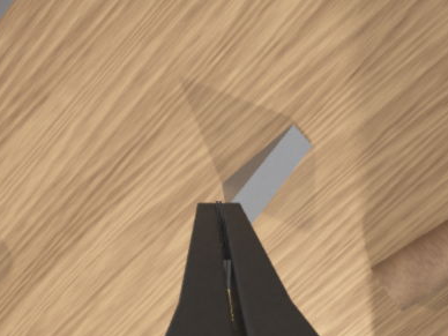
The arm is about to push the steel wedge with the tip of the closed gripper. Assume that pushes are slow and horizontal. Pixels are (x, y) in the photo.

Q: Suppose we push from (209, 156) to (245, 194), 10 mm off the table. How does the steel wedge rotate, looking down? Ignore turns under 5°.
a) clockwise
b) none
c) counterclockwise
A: c
